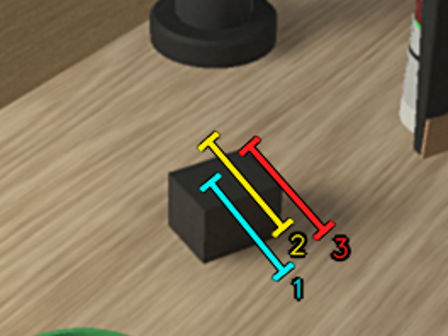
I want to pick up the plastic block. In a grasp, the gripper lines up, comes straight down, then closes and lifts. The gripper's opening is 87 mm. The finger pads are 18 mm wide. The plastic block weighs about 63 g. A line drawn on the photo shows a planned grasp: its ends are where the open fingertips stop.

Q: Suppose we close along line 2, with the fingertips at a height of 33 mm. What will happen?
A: It's held firmly, and lifts cleanly.
